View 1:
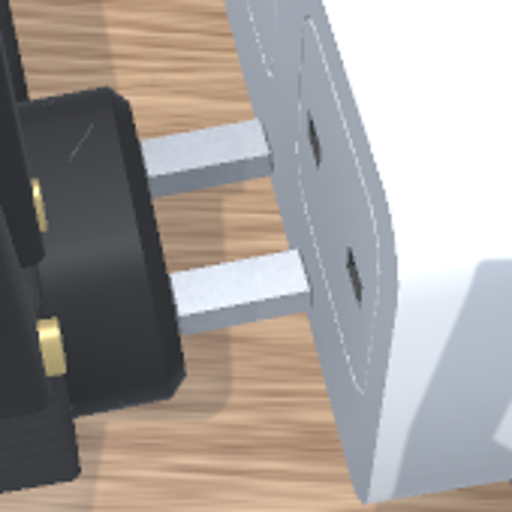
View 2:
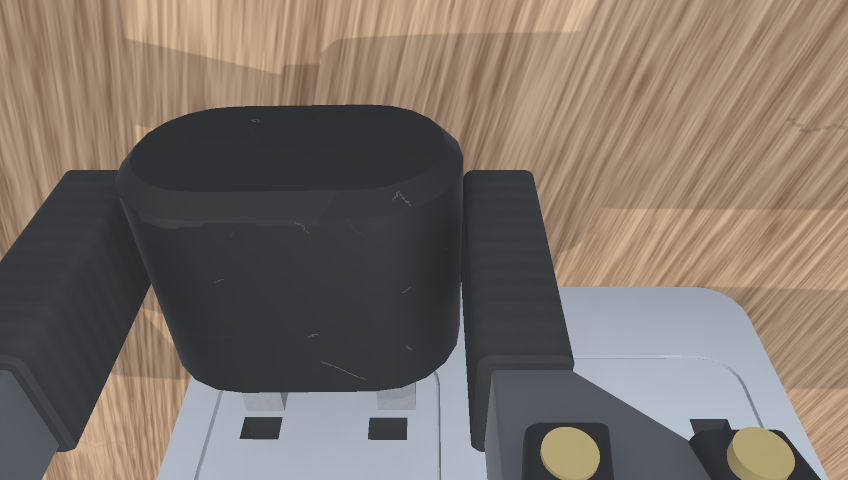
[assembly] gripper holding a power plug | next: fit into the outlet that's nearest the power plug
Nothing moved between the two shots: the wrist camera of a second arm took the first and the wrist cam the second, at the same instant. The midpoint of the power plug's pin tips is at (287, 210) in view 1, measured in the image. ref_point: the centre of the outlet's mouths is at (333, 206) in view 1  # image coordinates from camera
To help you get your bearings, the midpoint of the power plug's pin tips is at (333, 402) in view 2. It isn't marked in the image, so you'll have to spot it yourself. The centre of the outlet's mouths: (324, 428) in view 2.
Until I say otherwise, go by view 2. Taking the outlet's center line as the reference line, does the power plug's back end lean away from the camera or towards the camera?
Away
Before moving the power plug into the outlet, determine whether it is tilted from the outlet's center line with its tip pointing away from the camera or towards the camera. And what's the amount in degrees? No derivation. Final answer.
3° towards
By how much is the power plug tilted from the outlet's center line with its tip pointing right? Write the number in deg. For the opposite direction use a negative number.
0
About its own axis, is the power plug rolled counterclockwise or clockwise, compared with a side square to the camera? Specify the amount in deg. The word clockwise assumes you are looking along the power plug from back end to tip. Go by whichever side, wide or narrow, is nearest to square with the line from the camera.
14° clockwise
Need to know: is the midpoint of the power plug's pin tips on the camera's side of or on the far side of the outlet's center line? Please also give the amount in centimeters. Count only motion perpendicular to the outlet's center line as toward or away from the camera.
0.11 cm to the far side
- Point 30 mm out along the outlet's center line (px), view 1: (88, 242)
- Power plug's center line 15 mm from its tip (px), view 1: (167, 233)
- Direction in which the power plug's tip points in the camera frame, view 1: [0.98, -0.20, 0.07]
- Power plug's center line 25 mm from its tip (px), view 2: (315, 295)
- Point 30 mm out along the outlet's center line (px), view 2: (303, 311)
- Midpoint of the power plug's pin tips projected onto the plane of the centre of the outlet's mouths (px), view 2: (335, 420)
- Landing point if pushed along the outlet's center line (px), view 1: (329, 204)
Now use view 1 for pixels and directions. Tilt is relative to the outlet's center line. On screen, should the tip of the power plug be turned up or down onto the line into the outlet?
down
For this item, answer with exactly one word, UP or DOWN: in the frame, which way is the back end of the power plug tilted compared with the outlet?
DOWN
